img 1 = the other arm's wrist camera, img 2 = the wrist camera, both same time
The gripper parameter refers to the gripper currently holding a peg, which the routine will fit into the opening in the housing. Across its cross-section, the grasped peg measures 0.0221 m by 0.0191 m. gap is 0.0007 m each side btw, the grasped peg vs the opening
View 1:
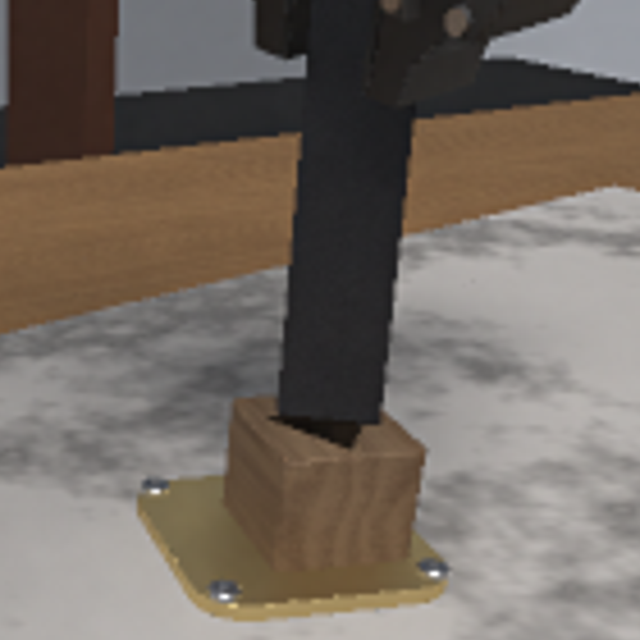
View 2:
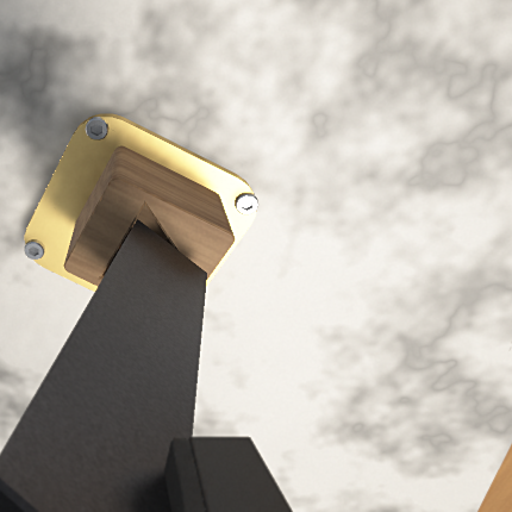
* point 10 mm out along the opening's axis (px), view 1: [331, 379]
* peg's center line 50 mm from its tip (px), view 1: [358, 173]
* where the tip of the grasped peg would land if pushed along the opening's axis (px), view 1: [332, 428]
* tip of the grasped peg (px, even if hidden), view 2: [157, 262]
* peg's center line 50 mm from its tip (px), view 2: [117, 374]
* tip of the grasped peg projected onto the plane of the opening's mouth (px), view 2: [157, 257]
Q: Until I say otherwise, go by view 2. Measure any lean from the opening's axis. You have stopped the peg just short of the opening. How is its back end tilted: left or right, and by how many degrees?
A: Left, 9°
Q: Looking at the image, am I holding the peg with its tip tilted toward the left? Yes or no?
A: No
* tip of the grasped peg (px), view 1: [334, 416]
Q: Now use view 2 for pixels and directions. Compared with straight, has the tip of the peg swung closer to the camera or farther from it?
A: farther
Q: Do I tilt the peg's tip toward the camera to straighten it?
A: Yes.
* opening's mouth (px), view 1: [325, 423]
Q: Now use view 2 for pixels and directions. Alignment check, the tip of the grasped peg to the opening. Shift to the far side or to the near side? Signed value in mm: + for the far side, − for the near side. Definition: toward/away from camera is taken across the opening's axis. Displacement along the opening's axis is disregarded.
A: -1
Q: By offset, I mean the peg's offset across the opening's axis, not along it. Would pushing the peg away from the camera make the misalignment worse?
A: Yes
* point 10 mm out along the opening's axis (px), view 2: [146, 274]
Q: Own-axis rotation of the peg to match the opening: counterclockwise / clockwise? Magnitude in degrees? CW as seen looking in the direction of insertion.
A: clockwise, 22 degrees
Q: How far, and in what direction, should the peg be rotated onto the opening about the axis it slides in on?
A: 22 degrees clockwise
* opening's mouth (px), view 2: [146, 254]
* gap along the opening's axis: 3 mm
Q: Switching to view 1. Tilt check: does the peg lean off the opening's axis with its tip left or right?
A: right
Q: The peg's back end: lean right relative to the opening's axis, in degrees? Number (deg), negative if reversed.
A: -2
